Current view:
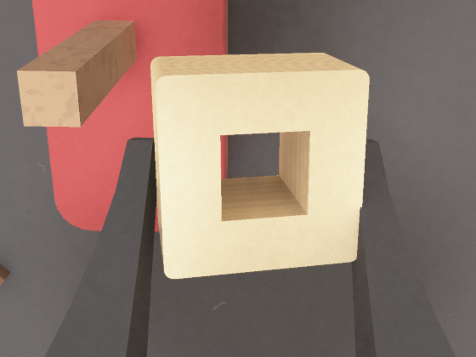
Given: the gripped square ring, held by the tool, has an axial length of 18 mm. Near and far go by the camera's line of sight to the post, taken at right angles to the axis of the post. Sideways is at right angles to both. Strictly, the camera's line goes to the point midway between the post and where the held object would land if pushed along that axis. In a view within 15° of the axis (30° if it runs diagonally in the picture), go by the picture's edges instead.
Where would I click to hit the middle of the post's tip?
[49, 99]
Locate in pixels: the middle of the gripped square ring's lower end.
[242, 141]
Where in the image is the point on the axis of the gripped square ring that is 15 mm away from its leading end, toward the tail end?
[261, 170]
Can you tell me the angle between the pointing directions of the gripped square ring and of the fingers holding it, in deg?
46.6°
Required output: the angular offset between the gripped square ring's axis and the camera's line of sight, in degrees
18.9°
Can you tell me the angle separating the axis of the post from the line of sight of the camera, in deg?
24.3°
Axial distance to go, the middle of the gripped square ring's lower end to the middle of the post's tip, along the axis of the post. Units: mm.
6 mm
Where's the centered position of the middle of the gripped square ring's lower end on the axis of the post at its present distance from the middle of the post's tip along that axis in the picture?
[37, 109]
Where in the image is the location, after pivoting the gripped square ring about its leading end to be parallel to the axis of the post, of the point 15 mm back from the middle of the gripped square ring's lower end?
[240, 177]
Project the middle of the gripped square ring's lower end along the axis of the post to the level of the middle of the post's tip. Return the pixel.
[243, 130]
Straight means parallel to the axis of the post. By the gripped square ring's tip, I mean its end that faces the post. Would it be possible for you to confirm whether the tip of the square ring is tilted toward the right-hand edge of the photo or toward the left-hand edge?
It is tilted toward the left-hand edge.
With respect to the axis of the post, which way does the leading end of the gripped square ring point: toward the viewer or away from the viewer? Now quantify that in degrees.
Away, 9.3°
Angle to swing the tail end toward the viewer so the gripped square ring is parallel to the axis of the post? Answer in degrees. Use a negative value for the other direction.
-9.3
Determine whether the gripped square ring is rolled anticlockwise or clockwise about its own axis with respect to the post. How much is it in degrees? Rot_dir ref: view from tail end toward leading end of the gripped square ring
Anticlockwise, 0.5°
